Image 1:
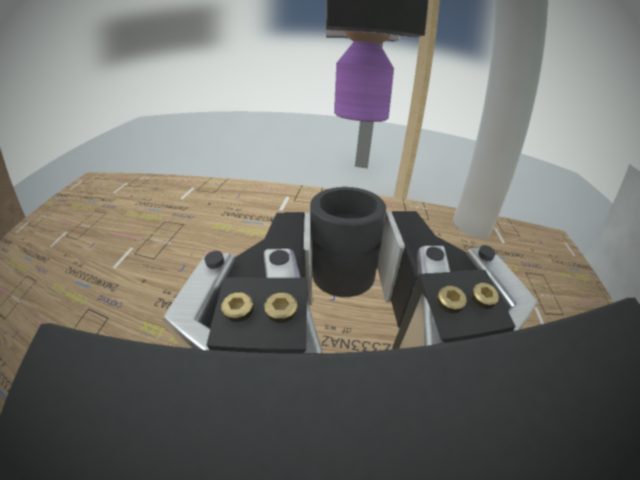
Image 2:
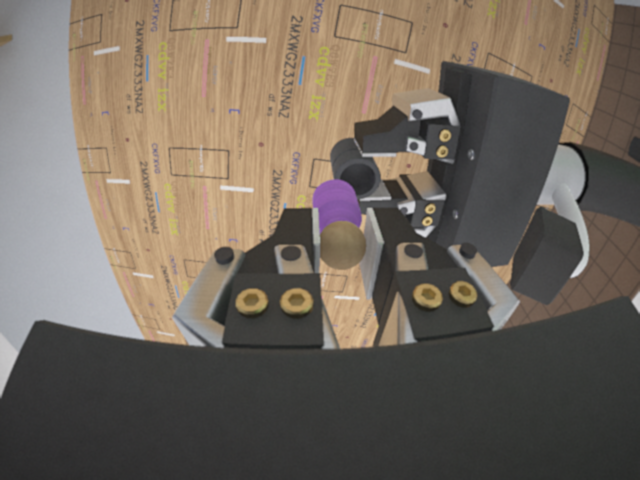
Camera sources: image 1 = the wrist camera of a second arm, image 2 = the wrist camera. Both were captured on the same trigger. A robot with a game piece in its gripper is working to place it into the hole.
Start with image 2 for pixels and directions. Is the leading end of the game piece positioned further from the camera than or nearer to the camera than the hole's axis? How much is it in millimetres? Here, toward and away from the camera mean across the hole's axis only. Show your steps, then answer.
Image 2: leading end at (334, 198), hole at (357, 180)
Image 1: leading end at (361, 116), hole at (348, 202)
Let g be the gap along the axis, d the offset away from image 2's camera, and s the offset to the right in image 2
s ≈ -11.6 mm
In image 2 it looks 3.9 mm out along the axis: 0.49 g + 0.87 d + 0.08 s = 3.9
In image 1 it looks 26.5 mm out along the axis: 0.87 g - 0.18 d - 0.45 s = 26.5
Solving: g = 22.9 mm, d = -7.4 mm
Final answer: 7.4 mm nearer
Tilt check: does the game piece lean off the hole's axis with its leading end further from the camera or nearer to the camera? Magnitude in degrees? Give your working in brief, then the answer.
If it were straight, the game piece would be seen about 32° from end-on
It's seen about 30° from end-on
Its back end leans 32 - 30 = 2° nearer to the camera, so its leading end points further from the camera
Final answer: 2 degrees further
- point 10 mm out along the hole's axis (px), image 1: (350, 171)
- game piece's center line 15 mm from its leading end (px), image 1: (365, 67)
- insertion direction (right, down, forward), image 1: [0.00, 0.80, 0.60]
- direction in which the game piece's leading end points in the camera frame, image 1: [-0.03, 0.80, 0.60]
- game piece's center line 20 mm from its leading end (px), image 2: (339, 228)
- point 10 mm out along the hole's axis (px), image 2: (361, 190)
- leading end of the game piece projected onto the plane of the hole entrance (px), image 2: (330, 172)
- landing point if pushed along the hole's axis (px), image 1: (357, 183)
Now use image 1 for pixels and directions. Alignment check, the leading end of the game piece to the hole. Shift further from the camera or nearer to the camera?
nearer
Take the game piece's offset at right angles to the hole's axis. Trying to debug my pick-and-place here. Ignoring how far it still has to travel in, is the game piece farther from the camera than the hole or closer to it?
Farther
